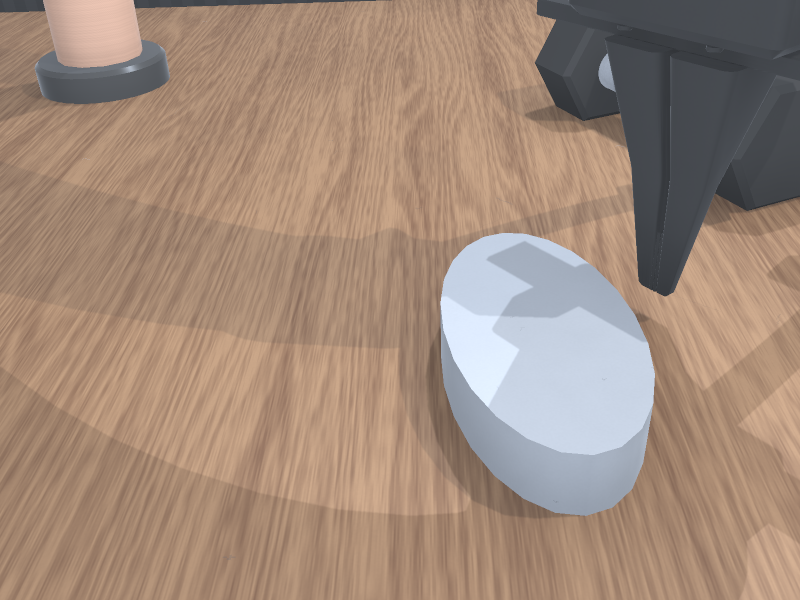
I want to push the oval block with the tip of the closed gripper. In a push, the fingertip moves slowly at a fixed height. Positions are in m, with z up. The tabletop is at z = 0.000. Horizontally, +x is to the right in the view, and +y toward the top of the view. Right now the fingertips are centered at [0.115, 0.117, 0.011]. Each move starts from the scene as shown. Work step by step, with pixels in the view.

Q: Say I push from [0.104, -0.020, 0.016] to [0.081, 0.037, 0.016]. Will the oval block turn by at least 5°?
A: Center of mass: [537, 350]
Path: [757, 576] to [612, 421]
The line of the push goes through the center of mass.
That leaves almost no lever to turn it.
Answer: No.

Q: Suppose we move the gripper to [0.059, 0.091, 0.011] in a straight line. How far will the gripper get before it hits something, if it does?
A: Path of the gripper's tip: [655, 289] to [516, 332]
Height above the table: 0.011 m to 0.011 m
After 0.021 m, a finger hits the oval block at [593, 268].
Answer: About 0.021 m

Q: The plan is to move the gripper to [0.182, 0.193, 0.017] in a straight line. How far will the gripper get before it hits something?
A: Path of the gripper's tip: [655, 289] to [761, 185]
Height above the table: 0.011 m to 0.017 m
After 0.091 m, a finger hits the dumbbell at [743, 153].
Answer: About 0.091 m

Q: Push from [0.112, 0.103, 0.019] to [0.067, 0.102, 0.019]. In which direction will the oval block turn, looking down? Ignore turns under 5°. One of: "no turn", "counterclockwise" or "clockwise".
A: Center of mass: [537, 350]
Path: [659, 292] to [535, 297]
Looking along the push, its line passes 0.023 m right of the center of mass.
Pushing on the right turns it counterclockwise.
Answer: counterclockwise

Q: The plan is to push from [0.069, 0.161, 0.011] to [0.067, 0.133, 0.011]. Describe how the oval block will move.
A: Center of mass: [537, 350]
Path: [520, 238] to [524, 272]
Looking along the push, its line passes 0.001 m right of the center of mass.
That leaves almost no lever to turn it.
Answer: It slides along with almost no turn.
